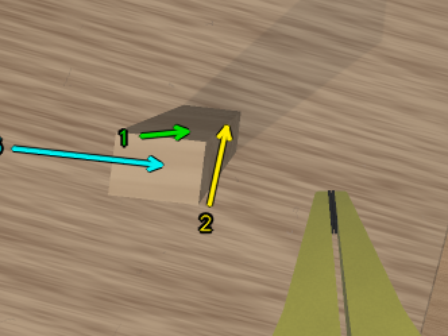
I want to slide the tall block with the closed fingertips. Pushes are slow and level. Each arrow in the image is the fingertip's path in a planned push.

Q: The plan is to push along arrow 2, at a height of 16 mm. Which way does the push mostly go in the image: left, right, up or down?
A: up

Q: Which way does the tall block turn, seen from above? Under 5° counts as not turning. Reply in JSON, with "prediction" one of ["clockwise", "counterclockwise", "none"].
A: {"prediction": "counterclockwise"}
